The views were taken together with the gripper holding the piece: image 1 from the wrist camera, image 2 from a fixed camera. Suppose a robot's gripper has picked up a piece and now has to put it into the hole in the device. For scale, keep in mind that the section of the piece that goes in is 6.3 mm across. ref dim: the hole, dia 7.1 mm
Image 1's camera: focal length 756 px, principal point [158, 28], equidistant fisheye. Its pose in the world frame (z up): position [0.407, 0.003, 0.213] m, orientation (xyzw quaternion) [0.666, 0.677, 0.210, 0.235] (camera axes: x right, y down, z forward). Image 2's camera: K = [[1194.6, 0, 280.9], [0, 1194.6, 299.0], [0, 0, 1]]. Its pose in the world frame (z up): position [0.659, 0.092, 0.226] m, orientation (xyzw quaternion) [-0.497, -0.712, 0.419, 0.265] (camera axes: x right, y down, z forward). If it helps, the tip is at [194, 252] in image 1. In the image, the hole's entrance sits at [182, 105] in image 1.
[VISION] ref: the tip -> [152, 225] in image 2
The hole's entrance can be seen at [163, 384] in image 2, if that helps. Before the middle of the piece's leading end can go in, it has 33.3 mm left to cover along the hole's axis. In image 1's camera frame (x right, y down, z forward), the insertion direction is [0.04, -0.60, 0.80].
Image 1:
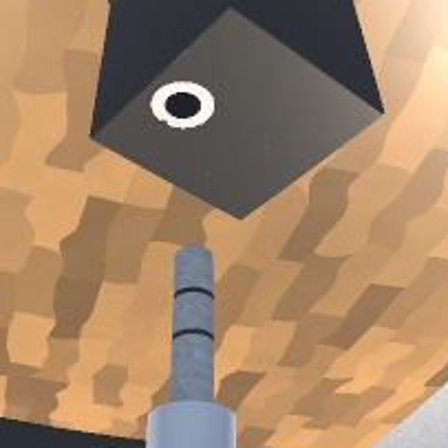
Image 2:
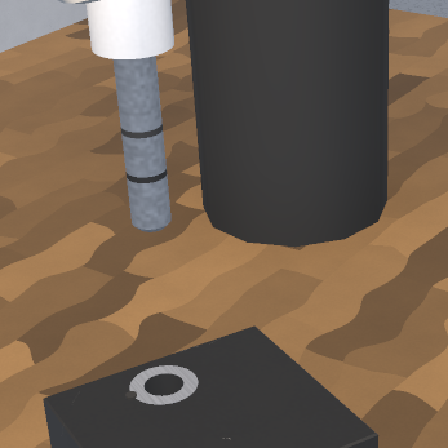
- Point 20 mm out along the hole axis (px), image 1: [181, 182]
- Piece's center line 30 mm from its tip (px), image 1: [191, 418]
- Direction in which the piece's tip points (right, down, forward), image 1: [0.04, -0.60, 0.80]
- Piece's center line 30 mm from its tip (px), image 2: [133, 45]
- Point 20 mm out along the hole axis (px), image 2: [153, 287]
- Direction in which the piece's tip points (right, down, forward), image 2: [0.04, 0.86, 0.51]
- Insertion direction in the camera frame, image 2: [0.04, 0.86, 0.51]
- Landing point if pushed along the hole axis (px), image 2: [169, 395]
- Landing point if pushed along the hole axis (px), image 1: [195, 115]

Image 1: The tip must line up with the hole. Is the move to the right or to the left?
Left

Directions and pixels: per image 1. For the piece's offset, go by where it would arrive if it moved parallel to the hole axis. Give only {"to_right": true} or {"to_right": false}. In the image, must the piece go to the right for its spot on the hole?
{"to_right": false}

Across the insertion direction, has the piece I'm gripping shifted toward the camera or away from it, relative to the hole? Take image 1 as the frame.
It has shifted away from the camera.

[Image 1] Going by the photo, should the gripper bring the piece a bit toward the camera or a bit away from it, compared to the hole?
A bit toward the camera, 2.6 mm.

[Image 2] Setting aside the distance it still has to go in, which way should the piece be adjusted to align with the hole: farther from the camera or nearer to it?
Farther

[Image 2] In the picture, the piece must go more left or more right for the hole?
More left

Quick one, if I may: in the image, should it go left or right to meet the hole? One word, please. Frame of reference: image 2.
left
